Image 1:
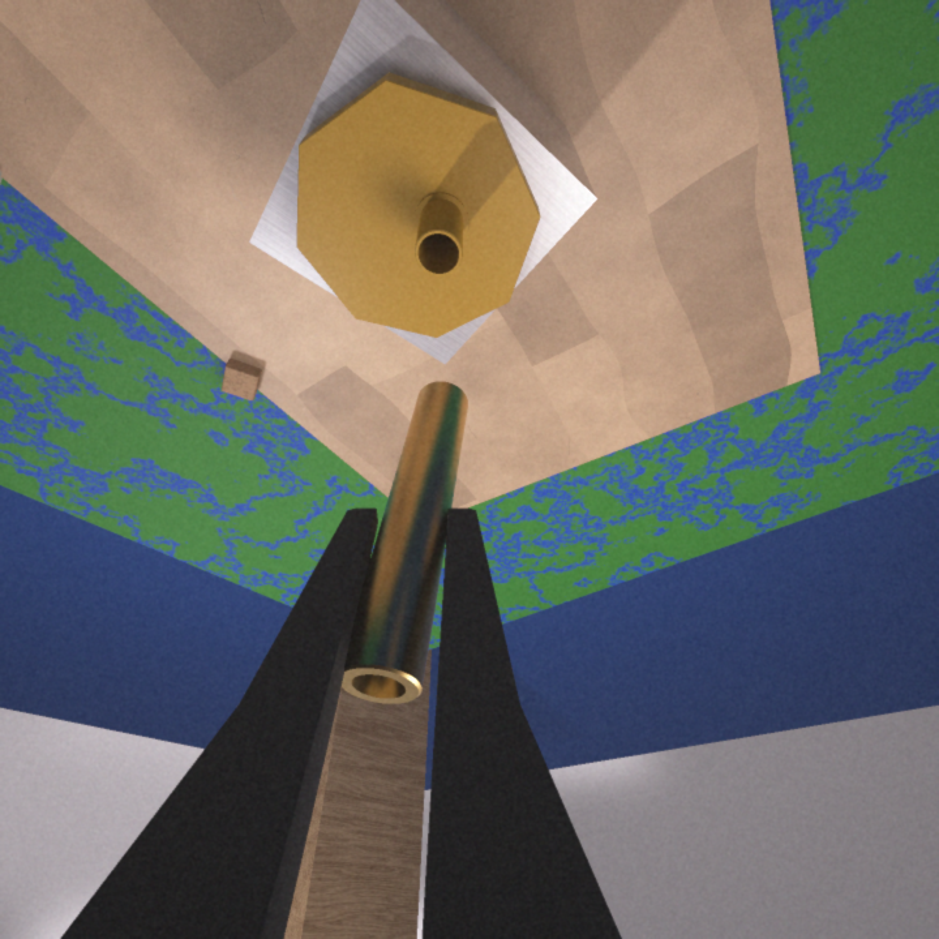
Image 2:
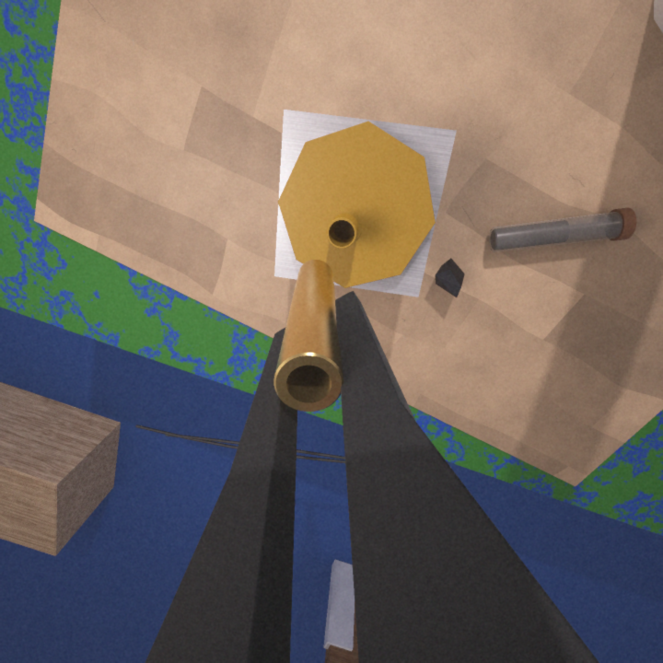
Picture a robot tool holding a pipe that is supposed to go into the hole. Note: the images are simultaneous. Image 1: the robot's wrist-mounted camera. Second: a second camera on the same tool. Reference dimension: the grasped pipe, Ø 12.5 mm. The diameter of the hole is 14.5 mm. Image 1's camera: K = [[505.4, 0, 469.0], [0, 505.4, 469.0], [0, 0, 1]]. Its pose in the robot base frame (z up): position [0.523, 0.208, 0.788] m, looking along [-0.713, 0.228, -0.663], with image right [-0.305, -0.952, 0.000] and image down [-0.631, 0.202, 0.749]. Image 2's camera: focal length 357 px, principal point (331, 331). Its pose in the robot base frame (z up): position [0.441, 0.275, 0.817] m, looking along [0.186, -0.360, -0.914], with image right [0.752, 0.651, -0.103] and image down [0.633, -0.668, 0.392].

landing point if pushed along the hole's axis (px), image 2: (336, 240)
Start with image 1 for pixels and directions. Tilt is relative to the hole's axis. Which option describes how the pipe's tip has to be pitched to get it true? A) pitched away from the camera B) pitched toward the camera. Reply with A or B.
B
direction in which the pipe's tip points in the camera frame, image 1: [0.10, -0.69, 0.72]
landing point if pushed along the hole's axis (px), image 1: (451, 249)
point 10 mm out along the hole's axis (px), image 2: (340, 236)
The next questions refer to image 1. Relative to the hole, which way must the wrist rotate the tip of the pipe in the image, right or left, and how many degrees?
Left, 6 degrees
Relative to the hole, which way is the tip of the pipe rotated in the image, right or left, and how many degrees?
Right, 6 degrees
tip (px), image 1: (442, 402)
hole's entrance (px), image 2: (341, 233)
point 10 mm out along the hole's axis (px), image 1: (437, 268)
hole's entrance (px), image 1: (438, 254)
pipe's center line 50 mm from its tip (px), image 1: (403, 574)
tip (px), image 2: (315, 276)
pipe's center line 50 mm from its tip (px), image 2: (311, 337)
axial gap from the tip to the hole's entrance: 81 mm
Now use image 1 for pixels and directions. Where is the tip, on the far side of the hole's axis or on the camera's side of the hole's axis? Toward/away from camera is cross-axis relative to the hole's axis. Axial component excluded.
camera's side
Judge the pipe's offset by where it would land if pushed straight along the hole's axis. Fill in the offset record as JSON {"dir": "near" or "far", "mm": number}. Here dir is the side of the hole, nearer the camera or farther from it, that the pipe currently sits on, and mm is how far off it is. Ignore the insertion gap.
{"dir": "near", "mm": 2}
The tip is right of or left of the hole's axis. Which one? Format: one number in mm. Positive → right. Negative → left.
4
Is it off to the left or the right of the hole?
right
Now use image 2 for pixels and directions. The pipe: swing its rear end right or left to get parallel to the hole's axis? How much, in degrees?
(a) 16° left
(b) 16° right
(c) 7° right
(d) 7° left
d
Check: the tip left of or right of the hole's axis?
left
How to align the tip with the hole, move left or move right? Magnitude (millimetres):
right, 3 mm
